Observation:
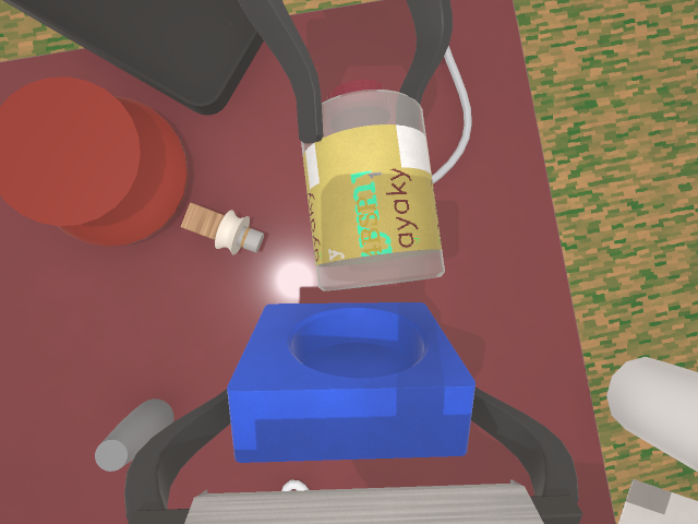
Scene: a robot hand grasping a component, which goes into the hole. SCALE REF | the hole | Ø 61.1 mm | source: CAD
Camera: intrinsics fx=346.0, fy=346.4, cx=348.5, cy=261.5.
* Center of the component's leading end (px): [381, 283]
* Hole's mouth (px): [357, 336]
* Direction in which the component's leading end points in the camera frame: [0.12, 0.99, -0.06]
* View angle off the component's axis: 89°
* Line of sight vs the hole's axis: 62°
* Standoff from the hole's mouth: 23.8 mm
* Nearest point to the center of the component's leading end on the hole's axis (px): [358, 288]
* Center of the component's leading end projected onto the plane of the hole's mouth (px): [379, 330]
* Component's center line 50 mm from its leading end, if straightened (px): [385, 172]
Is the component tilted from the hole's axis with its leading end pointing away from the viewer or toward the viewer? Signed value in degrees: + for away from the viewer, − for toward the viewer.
-19
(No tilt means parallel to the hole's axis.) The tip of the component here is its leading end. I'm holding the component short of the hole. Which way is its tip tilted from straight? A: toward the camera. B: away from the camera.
A
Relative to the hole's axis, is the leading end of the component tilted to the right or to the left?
Right
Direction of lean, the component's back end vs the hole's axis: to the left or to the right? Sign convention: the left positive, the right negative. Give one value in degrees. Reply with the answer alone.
9
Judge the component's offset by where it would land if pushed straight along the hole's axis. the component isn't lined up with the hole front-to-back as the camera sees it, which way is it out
back, away from the camera
